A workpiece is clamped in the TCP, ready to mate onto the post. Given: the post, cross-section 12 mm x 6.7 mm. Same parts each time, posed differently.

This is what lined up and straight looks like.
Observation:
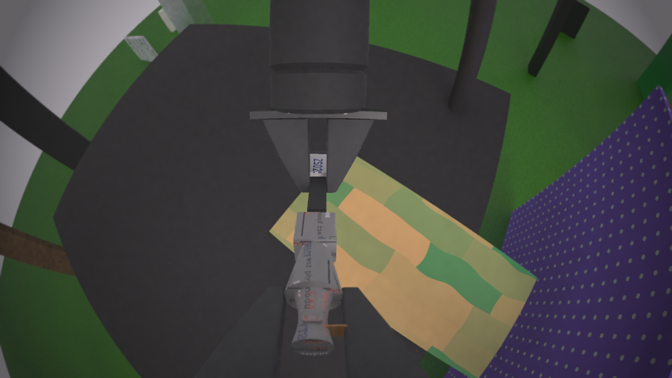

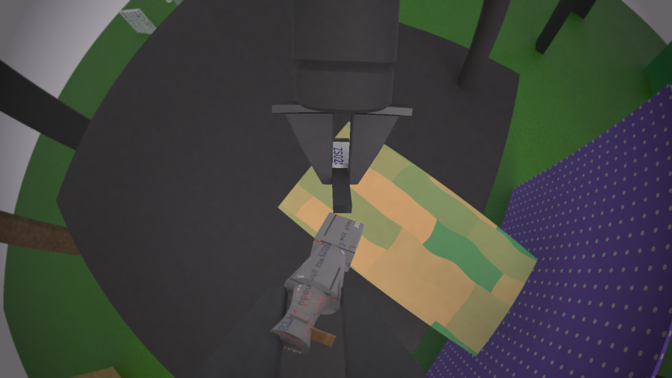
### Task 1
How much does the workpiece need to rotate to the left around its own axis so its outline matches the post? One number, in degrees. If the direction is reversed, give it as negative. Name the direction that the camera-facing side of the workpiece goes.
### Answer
10
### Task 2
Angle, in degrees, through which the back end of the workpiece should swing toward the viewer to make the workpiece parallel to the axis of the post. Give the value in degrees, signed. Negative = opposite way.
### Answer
-12
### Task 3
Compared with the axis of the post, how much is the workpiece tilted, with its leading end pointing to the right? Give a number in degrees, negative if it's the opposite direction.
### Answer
18
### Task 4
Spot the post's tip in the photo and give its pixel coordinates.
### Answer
(342, 209)
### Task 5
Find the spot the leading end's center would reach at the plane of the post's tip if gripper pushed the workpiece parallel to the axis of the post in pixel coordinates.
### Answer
(342, 209)

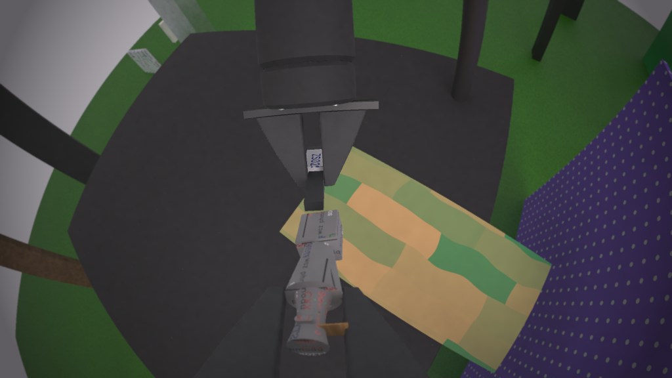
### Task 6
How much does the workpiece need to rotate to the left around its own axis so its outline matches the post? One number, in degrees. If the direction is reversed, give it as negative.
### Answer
-8
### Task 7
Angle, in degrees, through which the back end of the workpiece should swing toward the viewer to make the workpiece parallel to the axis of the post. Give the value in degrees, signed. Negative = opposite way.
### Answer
1
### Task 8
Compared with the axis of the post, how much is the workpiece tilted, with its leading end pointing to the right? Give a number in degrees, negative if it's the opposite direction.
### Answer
3
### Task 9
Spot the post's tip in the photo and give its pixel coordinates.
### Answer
(313, 206)
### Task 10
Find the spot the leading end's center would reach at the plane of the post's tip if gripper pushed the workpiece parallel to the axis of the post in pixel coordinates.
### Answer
(322, 210)

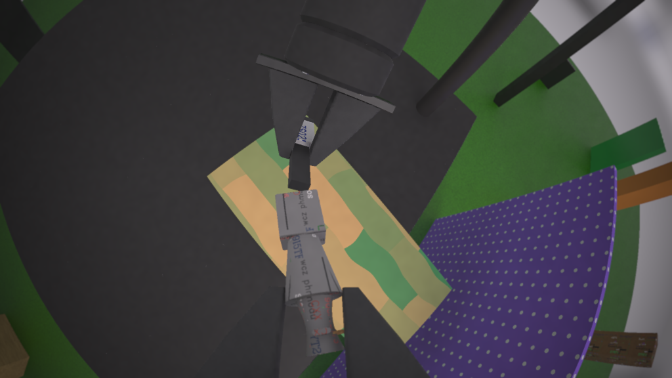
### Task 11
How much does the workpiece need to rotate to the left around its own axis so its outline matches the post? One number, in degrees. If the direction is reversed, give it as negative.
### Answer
-22
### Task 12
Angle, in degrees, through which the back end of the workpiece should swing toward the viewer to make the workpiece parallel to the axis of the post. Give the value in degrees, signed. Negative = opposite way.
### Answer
13
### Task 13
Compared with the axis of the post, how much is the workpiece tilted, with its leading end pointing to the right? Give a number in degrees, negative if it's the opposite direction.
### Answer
-7
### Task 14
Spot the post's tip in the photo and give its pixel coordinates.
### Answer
(299, 186)
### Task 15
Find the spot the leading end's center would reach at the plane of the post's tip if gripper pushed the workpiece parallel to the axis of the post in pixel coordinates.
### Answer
(296, 184)

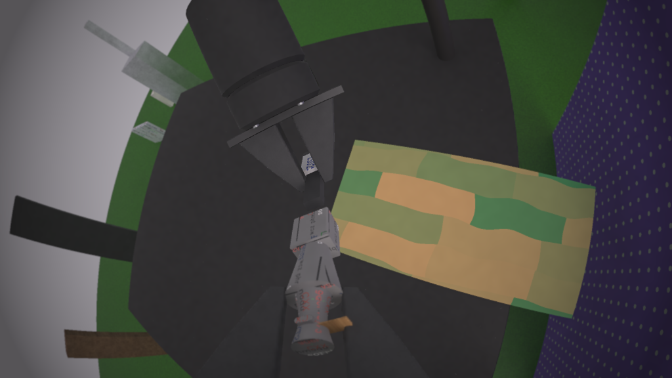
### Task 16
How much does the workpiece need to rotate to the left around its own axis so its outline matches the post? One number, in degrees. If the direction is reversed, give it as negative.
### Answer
0
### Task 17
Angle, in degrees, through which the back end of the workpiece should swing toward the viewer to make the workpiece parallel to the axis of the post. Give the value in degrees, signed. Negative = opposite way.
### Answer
2
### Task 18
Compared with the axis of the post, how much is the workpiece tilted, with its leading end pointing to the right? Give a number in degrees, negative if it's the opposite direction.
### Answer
1
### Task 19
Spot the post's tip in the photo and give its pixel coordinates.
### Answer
(313, 204)
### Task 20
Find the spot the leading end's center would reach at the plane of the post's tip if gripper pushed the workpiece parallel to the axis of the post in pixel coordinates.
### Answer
(316, 209)

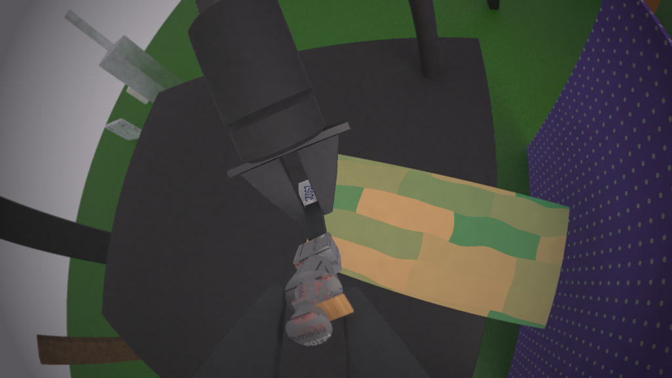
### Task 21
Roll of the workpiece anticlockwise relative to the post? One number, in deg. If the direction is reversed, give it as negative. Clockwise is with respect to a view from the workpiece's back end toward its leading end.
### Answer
6
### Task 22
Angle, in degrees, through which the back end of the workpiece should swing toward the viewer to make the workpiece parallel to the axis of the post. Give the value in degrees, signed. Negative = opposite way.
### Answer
-20
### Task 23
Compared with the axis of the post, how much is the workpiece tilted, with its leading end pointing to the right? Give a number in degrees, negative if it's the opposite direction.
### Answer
6
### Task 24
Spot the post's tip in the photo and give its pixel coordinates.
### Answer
(318, 240)
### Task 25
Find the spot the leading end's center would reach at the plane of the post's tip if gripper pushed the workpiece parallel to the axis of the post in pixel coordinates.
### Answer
(318, 240)

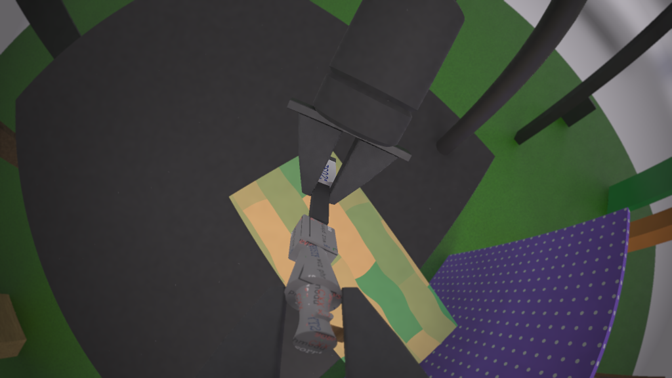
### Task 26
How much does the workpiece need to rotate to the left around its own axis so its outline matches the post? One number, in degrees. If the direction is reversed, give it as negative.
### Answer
7
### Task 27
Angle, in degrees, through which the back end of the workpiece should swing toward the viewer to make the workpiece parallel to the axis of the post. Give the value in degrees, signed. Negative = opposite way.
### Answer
-11
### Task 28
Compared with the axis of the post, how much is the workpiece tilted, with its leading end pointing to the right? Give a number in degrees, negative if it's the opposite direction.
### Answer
-3
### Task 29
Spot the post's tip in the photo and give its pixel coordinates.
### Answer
(318, 223)
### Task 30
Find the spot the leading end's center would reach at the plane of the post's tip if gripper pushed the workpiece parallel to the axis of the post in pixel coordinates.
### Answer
(313, 220)
